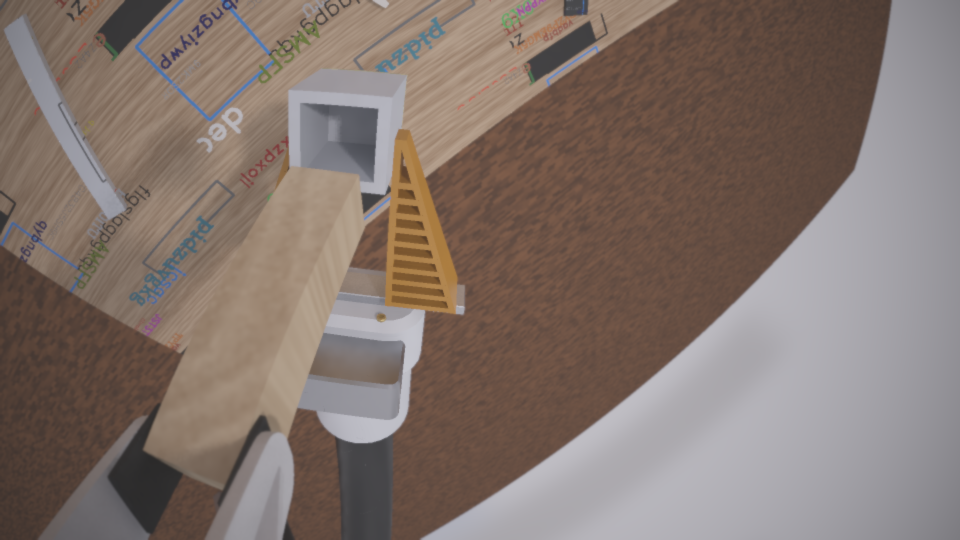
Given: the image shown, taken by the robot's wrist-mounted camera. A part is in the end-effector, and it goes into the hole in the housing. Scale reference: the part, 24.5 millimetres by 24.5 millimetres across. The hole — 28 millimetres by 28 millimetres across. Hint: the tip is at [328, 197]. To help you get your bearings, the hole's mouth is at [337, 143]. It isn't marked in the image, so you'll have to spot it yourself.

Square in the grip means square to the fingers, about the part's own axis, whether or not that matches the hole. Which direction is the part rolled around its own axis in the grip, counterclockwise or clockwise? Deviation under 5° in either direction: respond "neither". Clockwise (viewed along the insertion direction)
neither

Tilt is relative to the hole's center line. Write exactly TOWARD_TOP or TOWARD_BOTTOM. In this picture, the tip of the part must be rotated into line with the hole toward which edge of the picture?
TOWARD_BOTTOM

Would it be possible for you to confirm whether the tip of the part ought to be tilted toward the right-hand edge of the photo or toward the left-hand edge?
It ought to be tilted toward the left-hand edge.

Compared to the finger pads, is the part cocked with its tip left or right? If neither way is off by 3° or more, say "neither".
right

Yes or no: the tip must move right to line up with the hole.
yes

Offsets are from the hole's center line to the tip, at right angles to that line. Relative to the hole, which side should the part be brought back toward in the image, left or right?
Right

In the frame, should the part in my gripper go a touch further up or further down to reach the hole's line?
up
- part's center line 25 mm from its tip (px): [301, 250]
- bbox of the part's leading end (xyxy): [291, 165, 364, 227]
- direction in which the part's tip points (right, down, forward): [0.13, -0.76, 0.64]
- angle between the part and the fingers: 28.4°
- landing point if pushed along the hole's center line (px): [336, 183]
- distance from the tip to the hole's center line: 15.9 mm
